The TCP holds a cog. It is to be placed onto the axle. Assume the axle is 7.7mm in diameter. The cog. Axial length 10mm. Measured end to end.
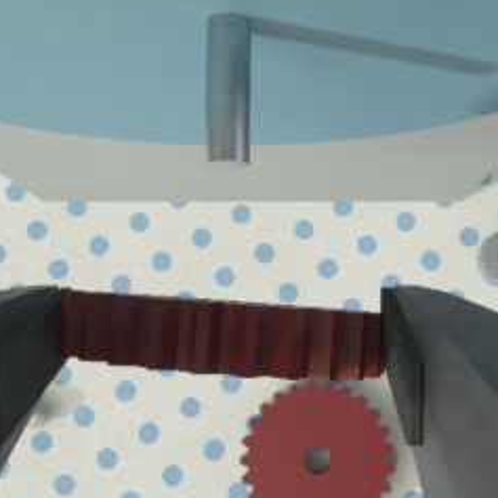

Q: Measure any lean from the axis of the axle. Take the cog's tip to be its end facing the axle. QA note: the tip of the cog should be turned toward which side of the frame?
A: Left

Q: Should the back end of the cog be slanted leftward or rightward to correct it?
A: It should be slanted rightward.

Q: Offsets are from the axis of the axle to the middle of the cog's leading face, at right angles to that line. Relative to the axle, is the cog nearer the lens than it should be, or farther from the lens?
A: Farther

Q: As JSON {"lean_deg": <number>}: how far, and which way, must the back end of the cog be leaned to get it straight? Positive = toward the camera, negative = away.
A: {"lean_deg": 4.5}

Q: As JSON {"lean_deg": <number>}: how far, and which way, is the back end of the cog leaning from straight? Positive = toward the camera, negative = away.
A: {"lean_deg": -4.5}

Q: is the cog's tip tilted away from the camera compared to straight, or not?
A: no
